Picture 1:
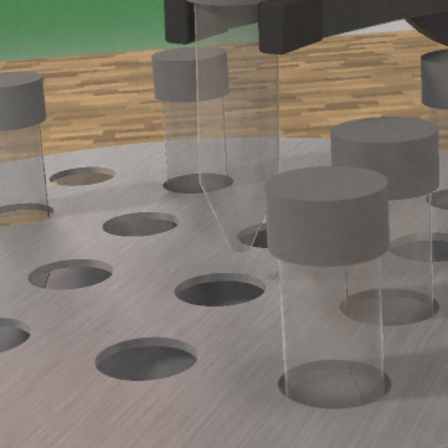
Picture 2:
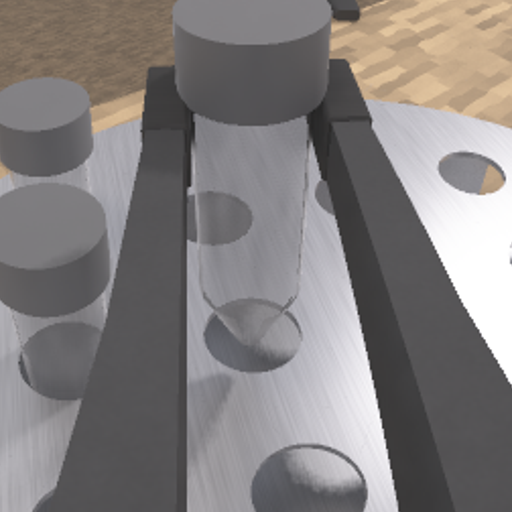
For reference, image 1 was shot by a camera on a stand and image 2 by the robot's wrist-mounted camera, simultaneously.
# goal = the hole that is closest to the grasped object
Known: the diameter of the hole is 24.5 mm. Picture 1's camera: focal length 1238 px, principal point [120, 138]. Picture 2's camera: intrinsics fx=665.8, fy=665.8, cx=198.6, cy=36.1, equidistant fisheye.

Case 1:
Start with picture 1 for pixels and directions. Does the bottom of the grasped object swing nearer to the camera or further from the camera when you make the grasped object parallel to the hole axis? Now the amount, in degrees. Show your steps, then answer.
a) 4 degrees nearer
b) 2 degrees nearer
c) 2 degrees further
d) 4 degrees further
If it were straight, the grasped object would be seen about 71° from end-on
It's seen about 69° from end-on
Its upper end leans 71 - 69 = 2° nearer to the camera, so its bottom points further from the camera
Answer: b

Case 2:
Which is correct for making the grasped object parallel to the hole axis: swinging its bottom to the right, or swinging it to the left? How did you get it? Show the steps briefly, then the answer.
Bottom at [240, 248]
50 mm back along its center line: [237, 66]
If it were straight, that would be at [229, 66]
The difference has a component of 7.5 px to the right
At about 3.88 px/mm, that's 7.5 / 3.88 = 1.9 mm
Its upper end leans asin(1.9 / 50) = 2° that way, so its bottom points to the left
Answer: right

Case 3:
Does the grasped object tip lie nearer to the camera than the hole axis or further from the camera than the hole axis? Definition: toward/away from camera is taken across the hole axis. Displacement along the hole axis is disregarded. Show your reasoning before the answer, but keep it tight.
Picture 1: bottom at [240, 248], hole at [219, 289]
Picture 2: bottom at [248, 336], hole at [252, 333]
Let g be the gap along the axis, d the offset away from picture 1's camera, and s the offset to the right in picture 1
s ≈ 6.2 mm
In picture 1 it looks 10.5 mm out along the axis: 0.93 g + 0.36 d = 10.5
In picture 2 it looks -0.8 mm out along the axis: 0.62 g - 0.57 d - 0.53 s = -0.8
Solving: g = 9.1 mm, d = 5.6 mm
Answer: further

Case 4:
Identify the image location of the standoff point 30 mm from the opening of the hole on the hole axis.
[212, 181]

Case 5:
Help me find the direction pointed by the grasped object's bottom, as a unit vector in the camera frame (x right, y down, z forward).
[0.04, 0.96, 0.27]

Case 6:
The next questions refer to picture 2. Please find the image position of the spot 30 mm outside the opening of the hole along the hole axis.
[261, 250]

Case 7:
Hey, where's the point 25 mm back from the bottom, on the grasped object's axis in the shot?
[250, 263]

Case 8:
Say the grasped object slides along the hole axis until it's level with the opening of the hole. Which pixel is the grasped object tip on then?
[246, 359]

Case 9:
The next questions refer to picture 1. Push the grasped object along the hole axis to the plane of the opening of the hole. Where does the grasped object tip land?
[242, 280]
